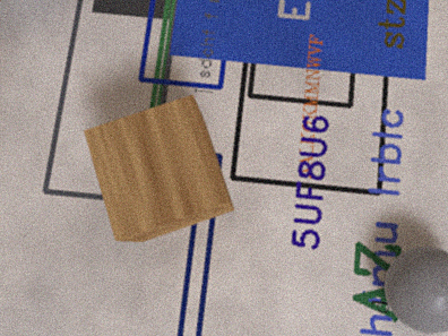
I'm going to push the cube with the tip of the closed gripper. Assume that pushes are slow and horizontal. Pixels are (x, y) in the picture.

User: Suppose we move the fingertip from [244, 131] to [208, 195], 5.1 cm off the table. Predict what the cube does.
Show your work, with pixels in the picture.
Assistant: In the picture, it goes mostly down.
The center of mass is at [165, 173]. Projected to the push's height, it's at [158, 168].
The push's line passes right of the center of mass.
Pushing down, right of the center of mass, turns it clockwise.
Answer: It slides, and turns clockwise by about 20° (seen from above).
